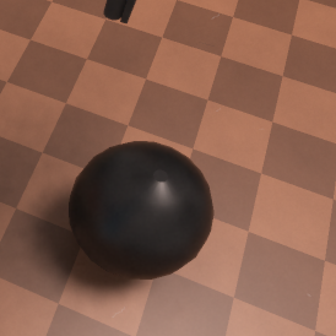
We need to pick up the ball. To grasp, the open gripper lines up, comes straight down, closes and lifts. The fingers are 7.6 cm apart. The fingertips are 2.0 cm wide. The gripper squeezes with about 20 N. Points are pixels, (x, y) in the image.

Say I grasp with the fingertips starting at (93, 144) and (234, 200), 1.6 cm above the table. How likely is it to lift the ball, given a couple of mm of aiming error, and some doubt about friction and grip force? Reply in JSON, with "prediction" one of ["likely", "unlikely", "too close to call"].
{"prediction": "unlikely"}
